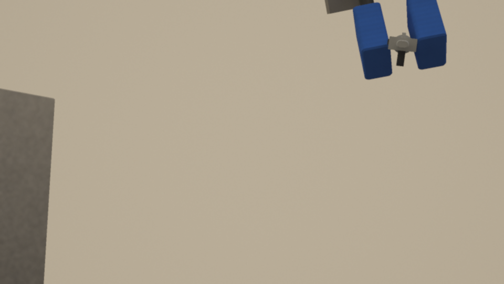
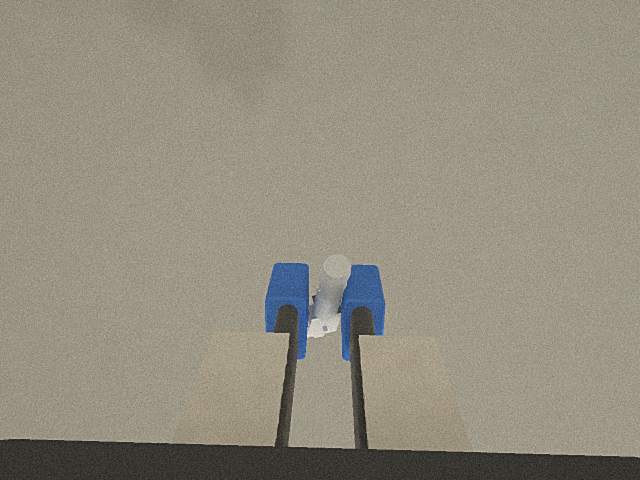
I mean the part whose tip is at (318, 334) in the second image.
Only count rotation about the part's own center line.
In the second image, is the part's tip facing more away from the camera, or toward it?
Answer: Away
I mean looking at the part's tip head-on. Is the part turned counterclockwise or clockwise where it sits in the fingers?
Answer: Clockwise
